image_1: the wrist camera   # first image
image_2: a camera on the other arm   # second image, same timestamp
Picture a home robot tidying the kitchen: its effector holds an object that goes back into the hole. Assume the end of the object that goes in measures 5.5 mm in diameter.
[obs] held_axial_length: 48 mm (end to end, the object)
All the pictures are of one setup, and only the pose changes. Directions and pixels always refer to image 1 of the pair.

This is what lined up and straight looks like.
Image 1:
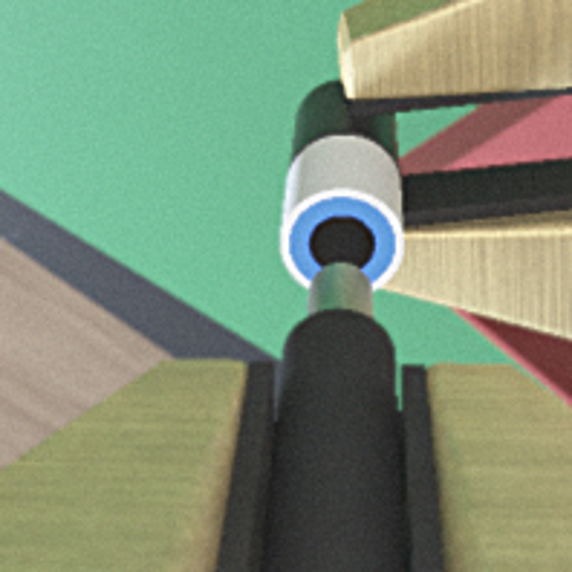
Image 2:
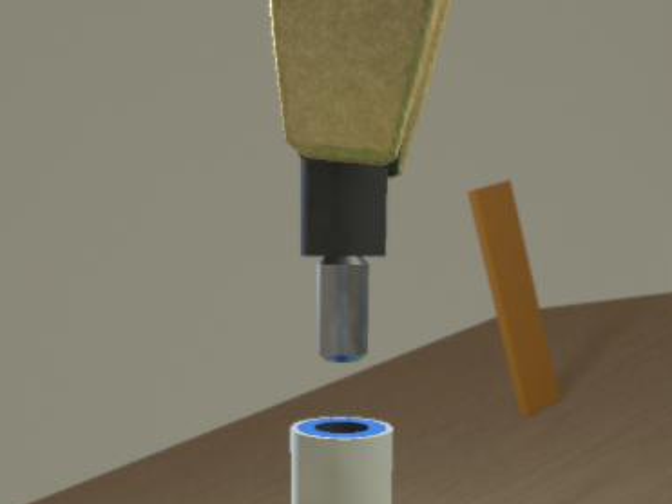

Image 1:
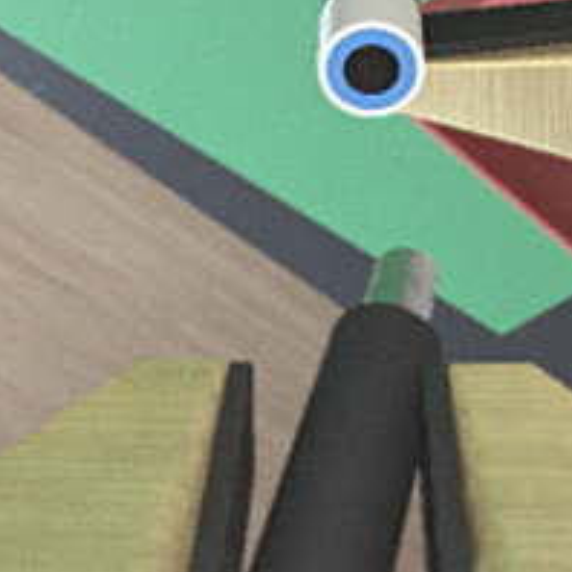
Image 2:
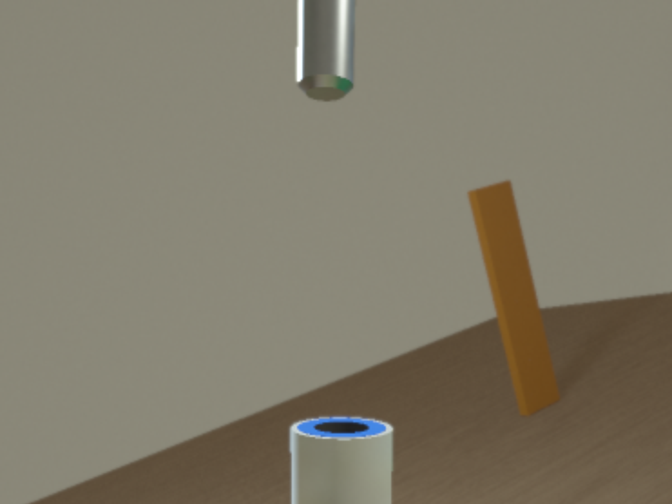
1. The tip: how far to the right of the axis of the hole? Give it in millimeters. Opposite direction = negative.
2.9
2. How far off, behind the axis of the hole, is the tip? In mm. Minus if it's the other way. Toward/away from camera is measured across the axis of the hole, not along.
1.7
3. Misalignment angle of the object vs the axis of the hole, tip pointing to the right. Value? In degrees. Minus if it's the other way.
11
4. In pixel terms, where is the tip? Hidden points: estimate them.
[408, 268]
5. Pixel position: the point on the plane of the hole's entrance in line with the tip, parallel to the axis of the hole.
[399, 83]
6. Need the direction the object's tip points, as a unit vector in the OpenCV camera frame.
[0.22, -0.50, 0.84]

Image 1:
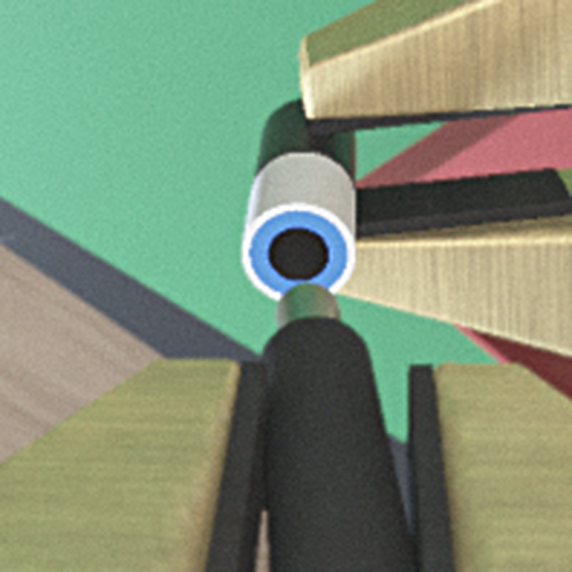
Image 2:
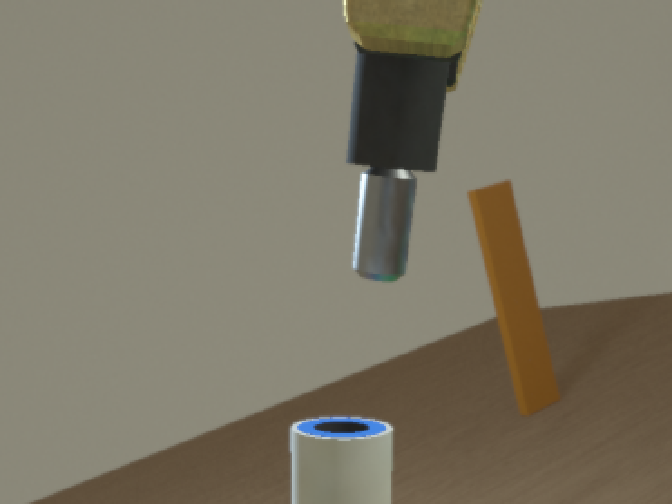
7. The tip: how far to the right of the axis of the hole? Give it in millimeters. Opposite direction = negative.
1.2
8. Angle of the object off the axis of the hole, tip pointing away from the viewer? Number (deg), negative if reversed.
6
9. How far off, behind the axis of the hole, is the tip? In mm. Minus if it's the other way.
-3.9
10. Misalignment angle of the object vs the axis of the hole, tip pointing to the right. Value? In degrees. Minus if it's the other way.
-5
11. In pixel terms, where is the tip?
[307, 307]
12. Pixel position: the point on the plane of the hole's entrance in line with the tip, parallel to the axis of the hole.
[313, 220]
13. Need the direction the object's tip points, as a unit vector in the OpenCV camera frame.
[-0.06, -0.33, 0.94]

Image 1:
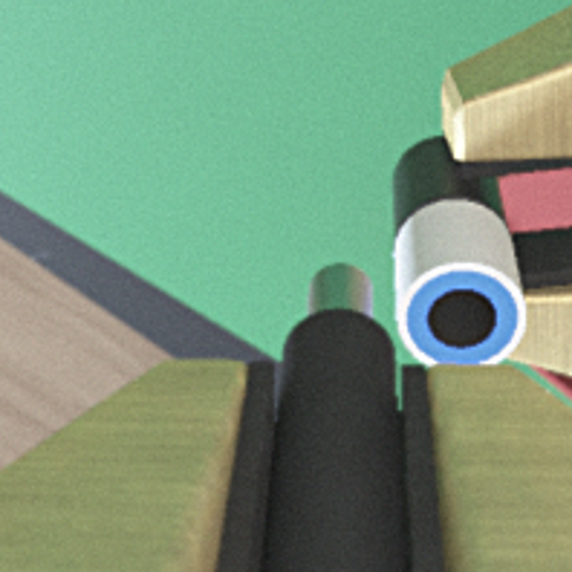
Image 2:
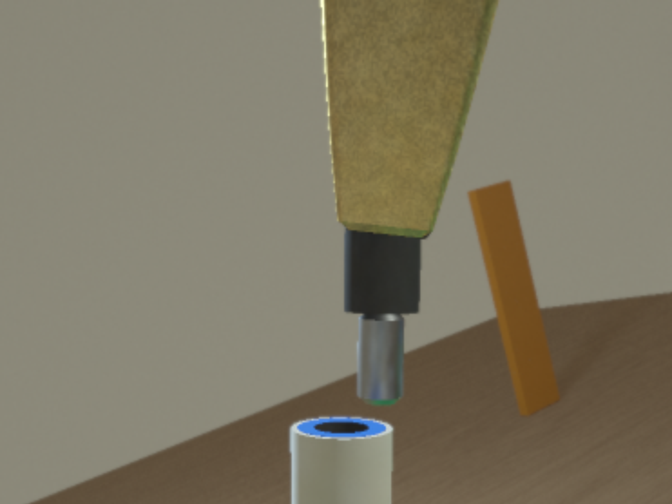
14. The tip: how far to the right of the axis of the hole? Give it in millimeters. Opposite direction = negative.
-10.3
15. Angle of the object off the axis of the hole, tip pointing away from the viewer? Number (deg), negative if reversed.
0
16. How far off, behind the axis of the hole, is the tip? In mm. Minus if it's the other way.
-4.4
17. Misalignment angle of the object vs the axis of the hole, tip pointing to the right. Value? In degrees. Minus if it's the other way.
0
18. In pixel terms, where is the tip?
[341, 286]
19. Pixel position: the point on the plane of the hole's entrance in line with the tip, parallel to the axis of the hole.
[341, 280]
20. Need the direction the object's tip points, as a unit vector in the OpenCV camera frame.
[0.03, -0.42, 0.91]

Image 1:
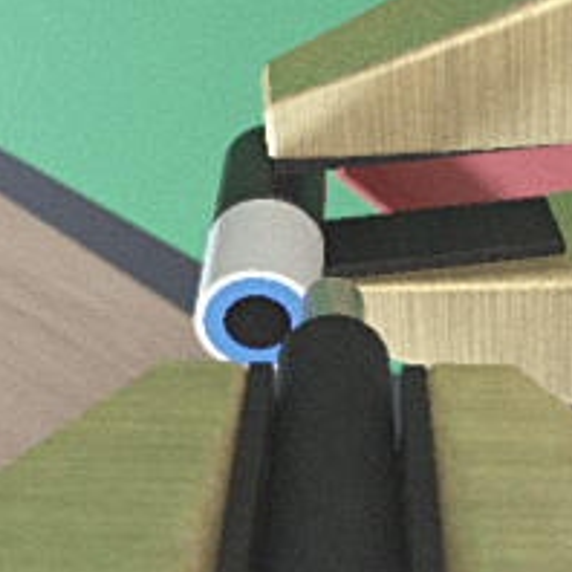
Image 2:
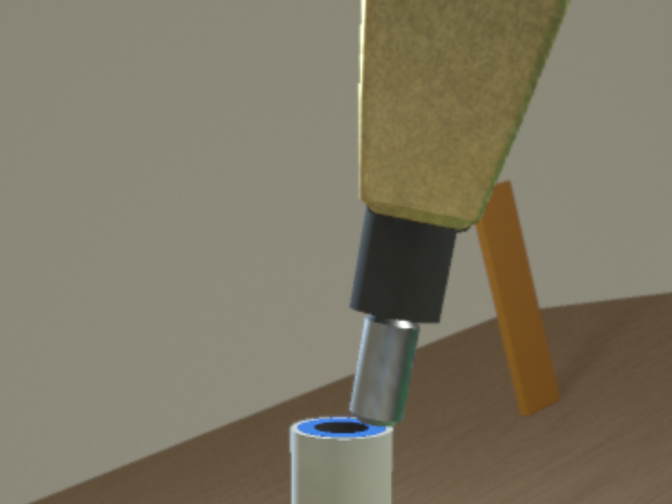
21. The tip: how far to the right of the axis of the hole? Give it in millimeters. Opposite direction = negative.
6.5
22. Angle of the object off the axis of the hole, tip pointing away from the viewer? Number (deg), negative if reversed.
9
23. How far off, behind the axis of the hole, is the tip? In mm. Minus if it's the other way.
-4.5
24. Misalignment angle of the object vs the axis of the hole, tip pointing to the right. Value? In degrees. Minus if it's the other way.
-1
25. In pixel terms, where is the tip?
[332, 301]
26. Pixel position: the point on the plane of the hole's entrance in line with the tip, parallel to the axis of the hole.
[333, 286]
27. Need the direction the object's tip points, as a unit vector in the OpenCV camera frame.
[0.01, -0.35, 0.94]
